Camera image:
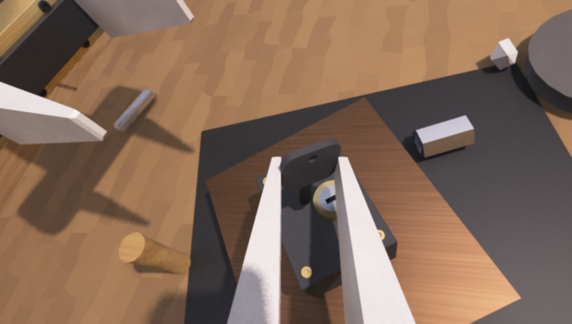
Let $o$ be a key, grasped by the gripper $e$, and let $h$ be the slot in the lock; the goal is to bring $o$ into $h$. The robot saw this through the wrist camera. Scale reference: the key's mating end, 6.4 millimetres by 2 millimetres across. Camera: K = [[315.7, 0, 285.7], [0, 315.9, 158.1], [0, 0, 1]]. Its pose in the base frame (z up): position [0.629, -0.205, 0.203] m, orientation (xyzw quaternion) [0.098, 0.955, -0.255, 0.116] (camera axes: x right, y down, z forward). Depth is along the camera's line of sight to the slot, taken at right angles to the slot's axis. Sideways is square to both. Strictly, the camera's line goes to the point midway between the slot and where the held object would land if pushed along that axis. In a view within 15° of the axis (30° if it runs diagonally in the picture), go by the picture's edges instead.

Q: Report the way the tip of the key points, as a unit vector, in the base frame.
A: [0.28, 0.07, -0.96]
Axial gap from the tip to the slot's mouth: 0.14 cm
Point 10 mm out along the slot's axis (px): (329, 190)
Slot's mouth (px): (332, 198)
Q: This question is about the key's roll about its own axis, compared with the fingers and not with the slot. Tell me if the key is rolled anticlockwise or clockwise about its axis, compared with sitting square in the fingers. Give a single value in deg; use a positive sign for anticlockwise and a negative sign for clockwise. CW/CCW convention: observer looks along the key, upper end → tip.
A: +24
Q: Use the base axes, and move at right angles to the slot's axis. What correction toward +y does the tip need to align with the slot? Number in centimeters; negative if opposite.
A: +0.03
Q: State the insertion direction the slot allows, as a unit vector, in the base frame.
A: [0.00, 0.00, -1.00]
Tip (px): (305, 202)
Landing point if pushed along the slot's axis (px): (306, 203)
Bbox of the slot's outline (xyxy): [324, 192, 340, 204]
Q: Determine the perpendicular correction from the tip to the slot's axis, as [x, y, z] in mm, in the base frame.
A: [-12.4, 0.3, 0.0]
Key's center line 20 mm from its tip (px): (308, 180)
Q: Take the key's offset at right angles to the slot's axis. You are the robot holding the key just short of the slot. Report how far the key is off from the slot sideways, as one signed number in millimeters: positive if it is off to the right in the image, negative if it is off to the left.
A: -11.9 mm
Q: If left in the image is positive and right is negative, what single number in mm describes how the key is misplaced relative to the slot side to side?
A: +11.9 mm
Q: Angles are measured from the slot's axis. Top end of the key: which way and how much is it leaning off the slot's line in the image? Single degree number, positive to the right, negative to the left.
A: 17°
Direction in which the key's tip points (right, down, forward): [0.00, 0.57, 0.82]
